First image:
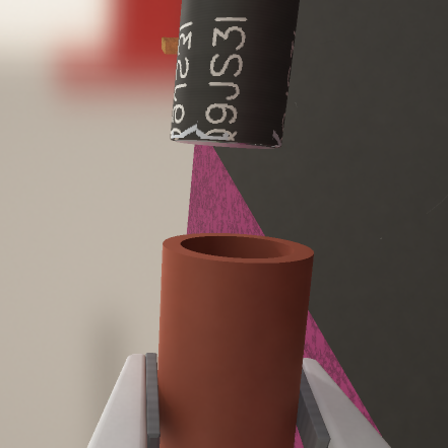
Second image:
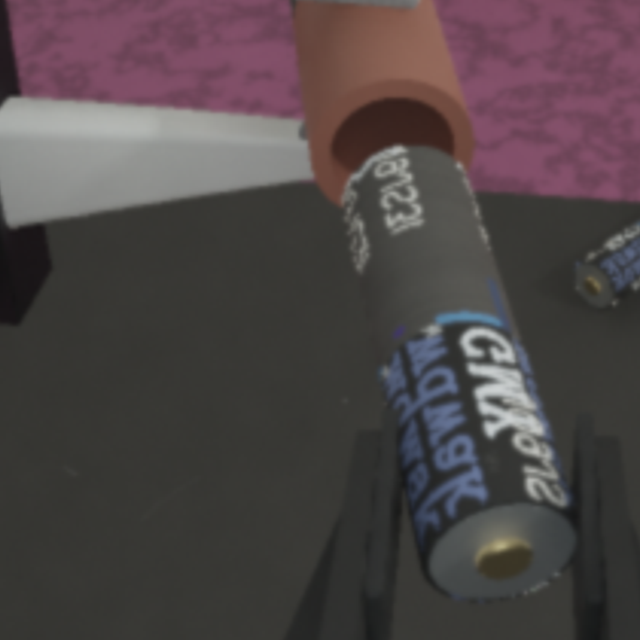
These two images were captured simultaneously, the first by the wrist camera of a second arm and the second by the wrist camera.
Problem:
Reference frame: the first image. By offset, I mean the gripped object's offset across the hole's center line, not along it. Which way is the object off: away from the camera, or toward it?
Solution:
toward
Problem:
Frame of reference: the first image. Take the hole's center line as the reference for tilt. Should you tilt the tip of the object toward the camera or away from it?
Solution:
away
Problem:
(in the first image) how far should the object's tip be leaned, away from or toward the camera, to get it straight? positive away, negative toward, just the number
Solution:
+2°
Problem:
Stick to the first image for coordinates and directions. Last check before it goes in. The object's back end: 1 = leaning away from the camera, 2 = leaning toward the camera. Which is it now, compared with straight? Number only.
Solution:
1
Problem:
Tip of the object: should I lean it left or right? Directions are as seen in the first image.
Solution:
Right.
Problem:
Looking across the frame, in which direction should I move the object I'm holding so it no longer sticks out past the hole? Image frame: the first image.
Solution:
To the right.
